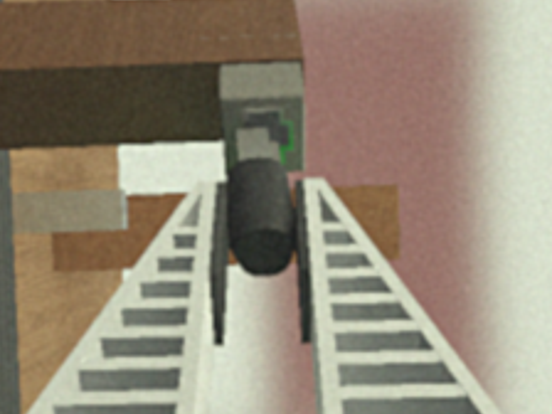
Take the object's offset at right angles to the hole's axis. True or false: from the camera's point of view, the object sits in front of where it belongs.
False
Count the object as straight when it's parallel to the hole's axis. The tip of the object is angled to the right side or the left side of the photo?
It is angled to the left side.
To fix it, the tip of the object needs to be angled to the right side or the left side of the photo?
It needs to be angled to the right side.
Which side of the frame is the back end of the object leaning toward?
Right
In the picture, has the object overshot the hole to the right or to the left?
It has overshot to the left.
